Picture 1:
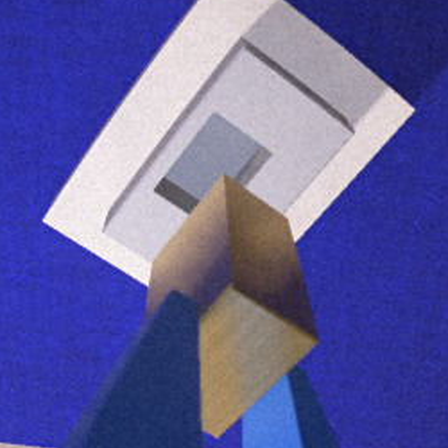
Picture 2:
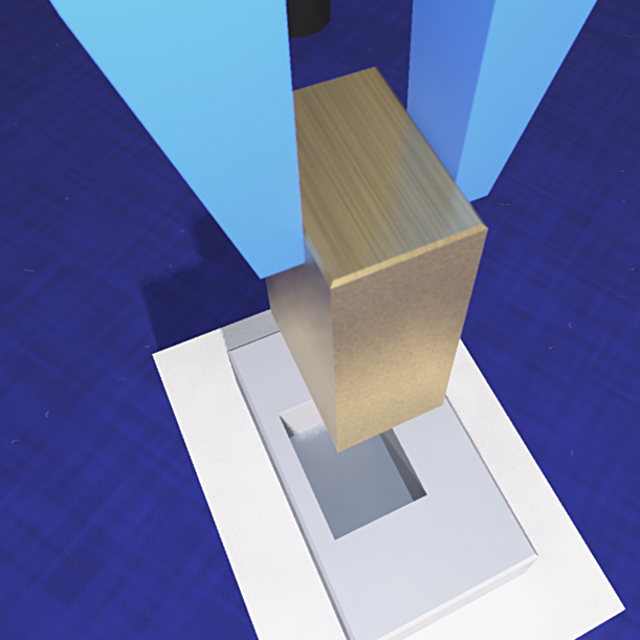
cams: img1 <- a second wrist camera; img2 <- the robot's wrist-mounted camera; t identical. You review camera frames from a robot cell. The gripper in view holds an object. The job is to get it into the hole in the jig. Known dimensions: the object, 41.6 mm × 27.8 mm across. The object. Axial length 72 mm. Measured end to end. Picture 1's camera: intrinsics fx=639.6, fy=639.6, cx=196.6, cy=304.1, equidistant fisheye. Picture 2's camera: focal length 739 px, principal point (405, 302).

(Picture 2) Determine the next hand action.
It's lined up and straight, so slide it straight in.
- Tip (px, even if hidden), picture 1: (219, 239)
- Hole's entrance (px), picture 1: (212, 172)
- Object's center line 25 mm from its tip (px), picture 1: (220, 275)
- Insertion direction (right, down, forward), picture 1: [0.01, -0.54, 0.84]
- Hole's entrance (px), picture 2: (350, 453)
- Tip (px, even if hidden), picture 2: (354, 359)
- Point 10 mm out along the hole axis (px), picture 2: (350, 442)
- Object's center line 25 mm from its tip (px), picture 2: (355, 307)
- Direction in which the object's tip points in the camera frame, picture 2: [-0.06, 0.52, 0.85]
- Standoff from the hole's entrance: 63.7 mm
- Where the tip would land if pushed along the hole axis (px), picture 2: (354, 449)
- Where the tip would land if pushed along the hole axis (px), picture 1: (216, 172)
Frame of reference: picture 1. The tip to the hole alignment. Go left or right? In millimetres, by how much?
1.7 mm left
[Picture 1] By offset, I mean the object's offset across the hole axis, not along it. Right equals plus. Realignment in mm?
-1.7 mm
